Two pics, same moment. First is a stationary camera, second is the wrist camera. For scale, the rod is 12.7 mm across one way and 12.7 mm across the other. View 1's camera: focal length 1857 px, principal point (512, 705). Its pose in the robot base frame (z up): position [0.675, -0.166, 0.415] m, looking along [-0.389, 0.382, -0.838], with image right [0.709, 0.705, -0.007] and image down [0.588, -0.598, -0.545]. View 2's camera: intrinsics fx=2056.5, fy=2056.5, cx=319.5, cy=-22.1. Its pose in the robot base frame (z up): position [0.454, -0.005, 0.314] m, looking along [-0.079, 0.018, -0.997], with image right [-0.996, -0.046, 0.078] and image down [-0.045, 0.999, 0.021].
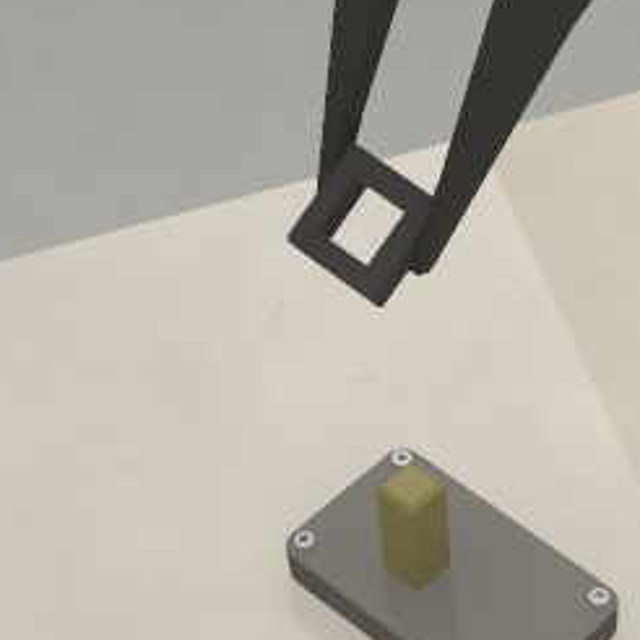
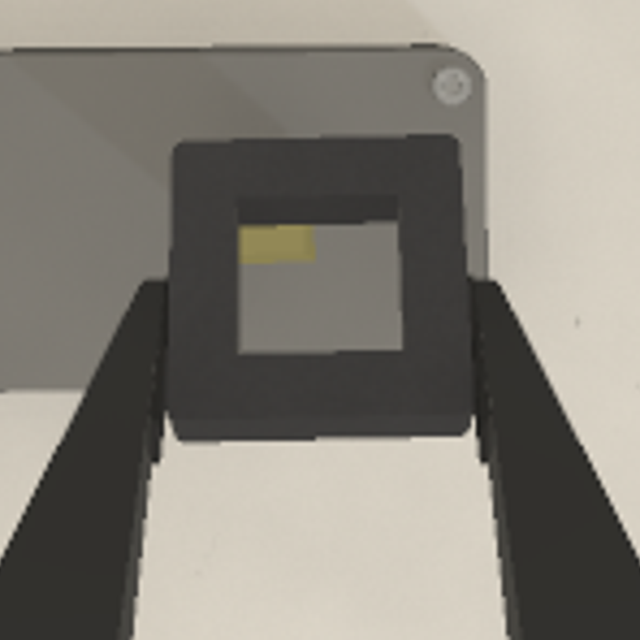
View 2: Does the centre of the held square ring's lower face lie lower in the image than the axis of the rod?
No
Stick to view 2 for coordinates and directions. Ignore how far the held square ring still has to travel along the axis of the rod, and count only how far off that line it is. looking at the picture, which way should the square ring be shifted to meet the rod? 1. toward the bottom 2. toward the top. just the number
1
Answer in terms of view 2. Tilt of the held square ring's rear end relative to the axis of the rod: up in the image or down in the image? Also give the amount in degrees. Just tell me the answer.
Up, 31°
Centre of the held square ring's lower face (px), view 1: (372, 230)
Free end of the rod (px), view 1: (410, 484)
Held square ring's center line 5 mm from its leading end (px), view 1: (364, 222)
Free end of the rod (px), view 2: (266, 215)
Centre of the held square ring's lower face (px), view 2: (319, 299)
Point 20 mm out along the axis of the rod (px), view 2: (274, 238)
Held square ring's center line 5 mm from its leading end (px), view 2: (318, 277)
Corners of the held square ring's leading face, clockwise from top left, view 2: (178, 171), (457, 164), (472, 437), (172, 444)
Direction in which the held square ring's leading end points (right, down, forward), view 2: [0.02, 0.50, 0.87]
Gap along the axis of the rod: 88.6 mm
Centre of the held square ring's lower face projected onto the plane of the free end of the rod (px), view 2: (266, 178)
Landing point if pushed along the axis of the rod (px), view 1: (397, 495)
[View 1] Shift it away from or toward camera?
Away
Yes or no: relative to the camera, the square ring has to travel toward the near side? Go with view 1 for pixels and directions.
No
